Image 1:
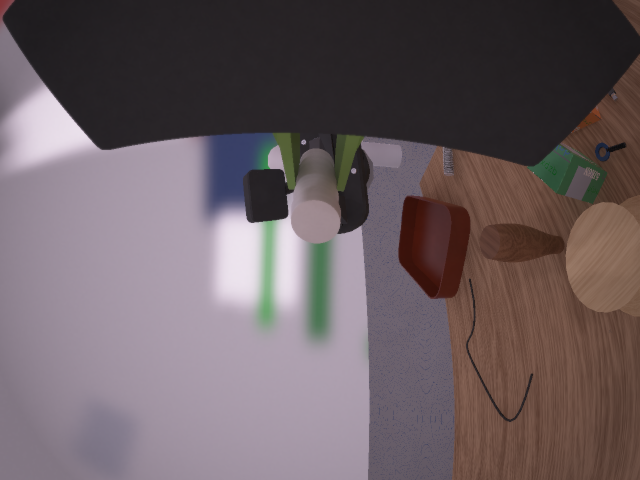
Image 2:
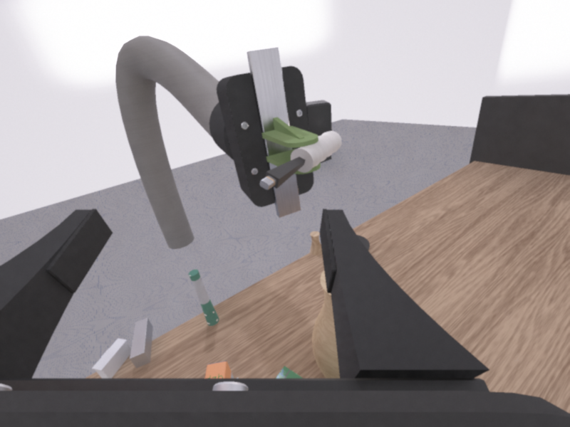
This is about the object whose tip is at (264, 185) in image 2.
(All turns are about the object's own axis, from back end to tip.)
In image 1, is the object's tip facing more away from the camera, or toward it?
away
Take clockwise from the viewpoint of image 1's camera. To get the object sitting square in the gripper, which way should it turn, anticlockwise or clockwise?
clockwise
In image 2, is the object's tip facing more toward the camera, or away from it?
toward
